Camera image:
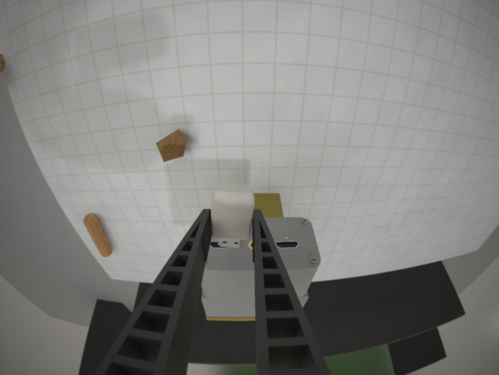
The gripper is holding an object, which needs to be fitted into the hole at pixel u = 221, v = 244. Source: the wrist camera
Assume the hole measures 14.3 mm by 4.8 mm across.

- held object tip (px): (230, 244)
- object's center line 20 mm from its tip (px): (231, 218)
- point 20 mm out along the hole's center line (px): (219, 224)
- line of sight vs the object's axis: 41.3°
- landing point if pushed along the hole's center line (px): (231, 261)
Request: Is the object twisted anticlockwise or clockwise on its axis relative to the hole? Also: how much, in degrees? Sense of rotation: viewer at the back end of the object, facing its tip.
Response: 1.6° clockwise
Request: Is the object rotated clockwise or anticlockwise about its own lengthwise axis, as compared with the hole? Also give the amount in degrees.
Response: 1.6° clockwise
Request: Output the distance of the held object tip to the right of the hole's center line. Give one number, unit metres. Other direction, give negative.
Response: 0.006
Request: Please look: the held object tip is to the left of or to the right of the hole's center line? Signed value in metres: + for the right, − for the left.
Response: 0.006
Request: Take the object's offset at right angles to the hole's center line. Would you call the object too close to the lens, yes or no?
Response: Yes
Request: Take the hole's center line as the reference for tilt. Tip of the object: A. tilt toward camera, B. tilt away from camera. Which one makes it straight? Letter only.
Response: B
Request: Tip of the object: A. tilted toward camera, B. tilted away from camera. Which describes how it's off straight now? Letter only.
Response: A
